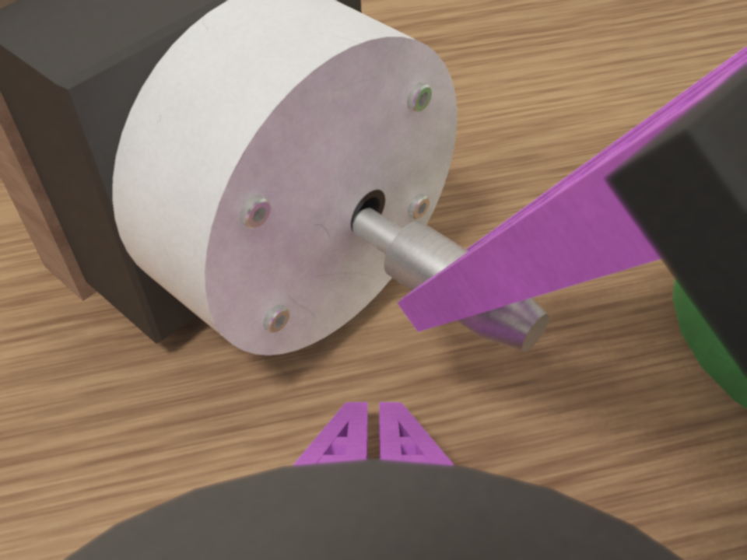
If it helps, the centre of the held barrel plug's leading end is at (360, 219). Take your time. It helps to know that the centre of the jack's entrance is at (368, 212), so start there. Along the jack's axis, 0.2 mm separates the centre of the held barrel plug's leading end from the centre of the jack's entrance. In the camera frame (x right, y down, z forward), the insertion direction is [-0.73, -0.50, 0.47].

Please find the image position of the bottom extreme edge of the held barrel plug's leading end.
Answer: (354, 228)
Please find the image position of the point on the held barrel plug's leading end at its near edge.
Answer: (355, 216)
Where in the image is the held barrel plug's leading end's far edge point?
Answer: (364, 222)
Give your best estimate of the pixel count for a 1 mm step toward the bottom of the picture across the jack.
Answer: 5.5
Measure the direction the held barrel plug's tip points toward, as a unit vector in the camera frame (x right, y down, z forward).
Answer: [-0.73, -0.50, 0.47]
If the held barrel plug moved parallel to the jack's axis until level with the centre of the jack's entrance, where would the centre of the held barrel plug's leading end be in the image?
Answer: (359, 219)
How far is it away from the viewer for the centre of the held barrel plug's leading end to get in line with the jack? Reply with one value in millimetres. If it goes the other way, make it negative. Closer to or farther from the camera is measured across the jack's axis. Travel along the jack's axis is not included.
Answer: 1.2
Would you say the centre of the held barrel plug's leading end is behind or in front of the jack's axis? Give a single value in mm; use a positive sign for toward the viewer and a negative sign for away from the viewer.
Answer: 1.2
